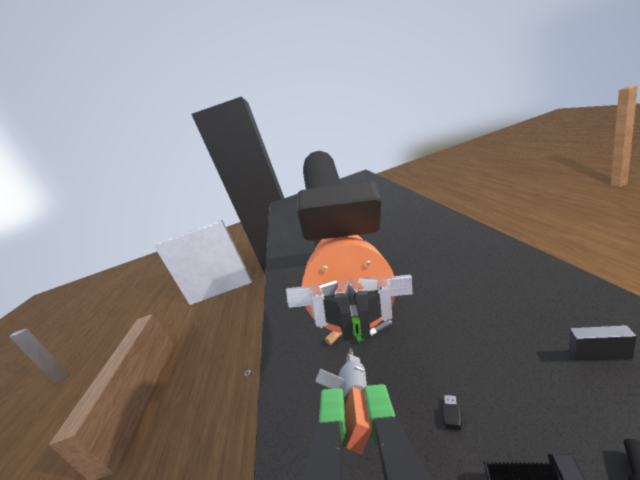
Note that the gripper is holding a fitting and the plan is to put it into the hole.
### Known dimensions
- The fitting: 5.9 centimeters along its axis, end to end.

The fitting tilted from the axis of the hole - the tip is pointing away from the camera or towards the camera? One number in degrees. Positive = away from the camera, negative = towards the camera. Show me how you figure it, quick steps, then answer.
Tip at (349, 353)
50 mm back along its center line: (356, 419)
If it were straight, that would be at (360, 439)
The difference has a component of 19.1 px towards the camera
At about 2.7 px/mm, that's 19.1 / 2.7 = 7.1 mm
Its tail end leans asin(7.1 / 50) = 8° that way, so its tip points away from the camera
=> +8
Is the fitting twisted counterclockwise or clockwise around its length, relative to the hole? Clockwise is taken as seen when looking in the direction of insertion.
Clockwise
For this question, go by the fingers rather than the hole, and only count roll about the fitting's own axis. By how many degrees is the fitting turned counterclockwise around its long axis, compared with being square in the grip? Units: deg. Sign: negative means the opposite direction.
-29
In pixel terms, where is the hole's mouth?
(357, 328)
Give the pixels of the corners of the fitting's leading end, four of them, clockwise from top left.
(350, 347), (352, 349), (348, 359), (345, 358)
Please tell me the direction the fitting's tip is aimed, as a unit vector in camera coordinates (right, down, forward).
[0.05, -0.03, 1.00]
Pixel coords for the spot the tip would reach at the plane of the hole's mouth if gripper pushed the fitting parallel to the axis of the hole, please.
(345, 329)
